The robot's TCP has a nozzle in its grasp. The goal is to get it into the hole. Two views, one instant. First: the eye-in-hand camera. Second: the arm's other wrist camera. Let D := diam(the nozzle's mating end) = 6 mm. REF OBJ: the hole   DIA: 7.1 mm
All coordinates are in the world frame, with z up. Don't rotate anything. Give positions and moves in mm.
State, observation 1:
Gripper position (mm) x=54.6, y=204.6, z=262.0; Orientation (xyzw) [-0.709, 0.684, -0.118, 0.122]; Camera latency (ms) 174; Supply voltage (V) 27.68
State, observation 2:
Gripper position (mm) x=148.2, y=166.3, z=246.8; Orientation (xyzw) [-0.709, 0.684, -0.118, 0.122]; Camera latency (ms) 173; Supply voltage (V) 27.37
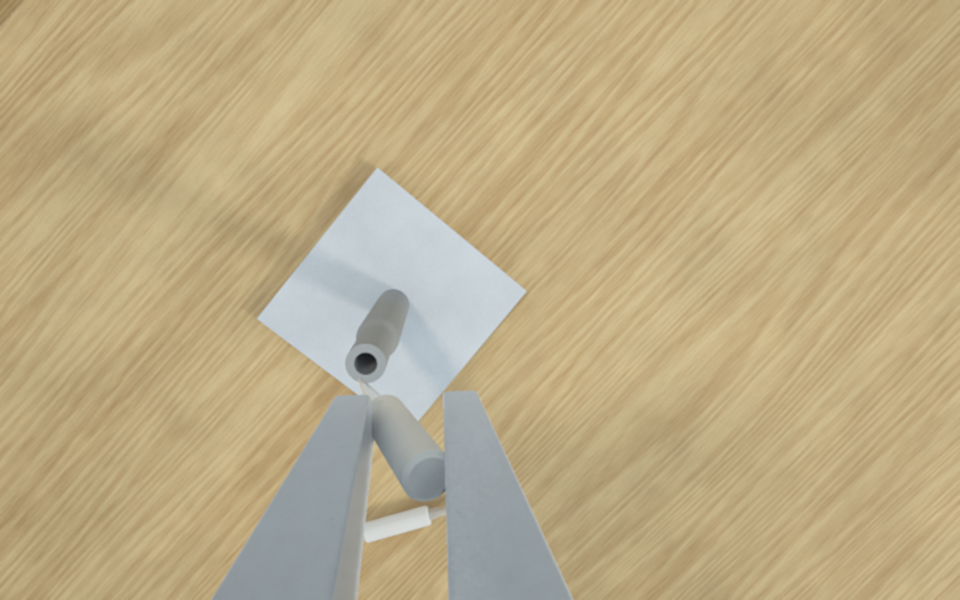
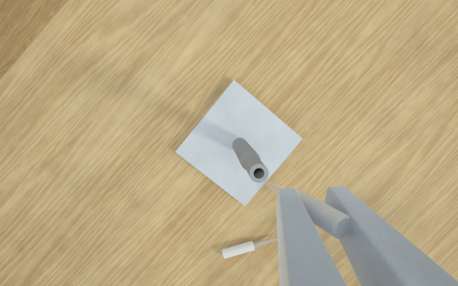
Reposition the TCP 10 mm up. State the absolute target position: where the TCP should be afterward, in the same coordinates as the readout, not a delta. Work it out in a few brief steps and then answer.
Now at x=148.2, y=166.3, z=246.8
Move by x=0.0, y=0.0, z=10.0
x: 148.2 + 0.0 = 148.2
y: 166.3 + 0.0 = 166.3
z: 246.8 + 10.0 = 256.8
So: x=148.2, y=166.3, z=256.8
